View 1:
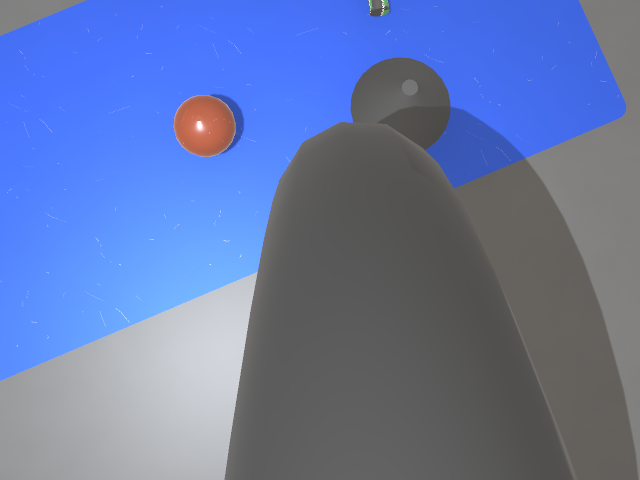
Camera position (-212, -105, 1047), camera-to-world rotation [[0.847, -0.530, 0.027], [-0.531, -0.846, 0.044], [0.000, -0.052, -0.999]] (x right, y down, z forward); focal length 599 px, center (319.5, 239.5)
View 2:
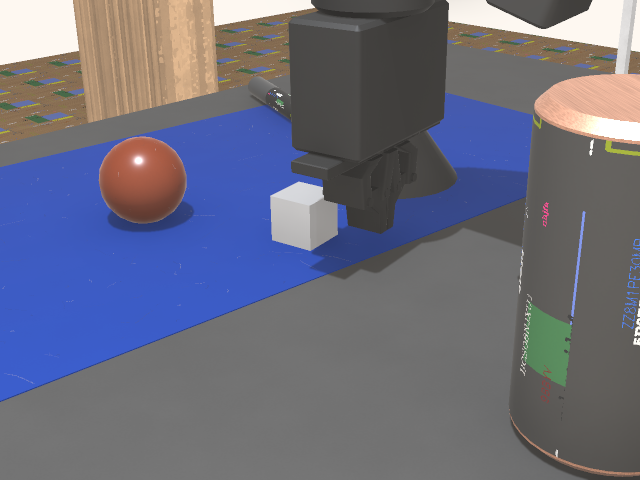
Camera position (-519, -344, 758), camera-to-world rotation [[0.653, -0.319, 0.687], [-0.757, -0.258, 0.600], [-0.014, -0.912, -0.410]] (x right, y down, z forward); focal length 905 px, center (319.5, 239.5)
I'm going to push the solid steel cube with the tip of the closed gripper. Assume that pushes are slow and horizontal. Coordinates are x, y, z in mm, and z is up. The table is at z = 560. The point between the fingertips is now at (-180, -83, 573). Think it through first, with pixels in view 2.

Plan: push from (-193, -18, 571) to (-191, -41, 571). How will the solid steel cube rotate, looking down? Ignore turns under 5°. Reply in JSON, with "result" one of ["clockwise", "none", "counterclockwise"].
Center of mass: (304, 215)
Path: (261, 206) to (295, 215)
The line of the push goes through the center of mass.
That leaves almost no lever to turn it.
Answer: {"result": "none"}
